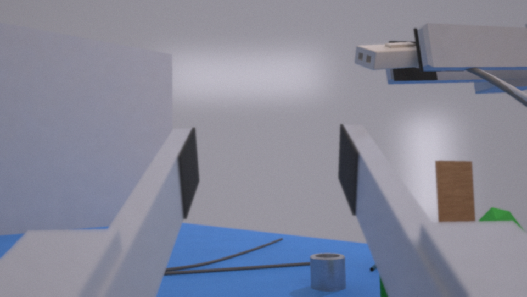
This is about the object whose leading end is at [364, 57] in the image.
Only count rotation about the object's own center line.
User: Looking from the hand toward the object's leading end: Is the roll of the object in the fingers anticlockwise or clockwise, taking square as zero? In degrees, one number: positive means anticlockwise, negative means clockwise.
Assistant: 29
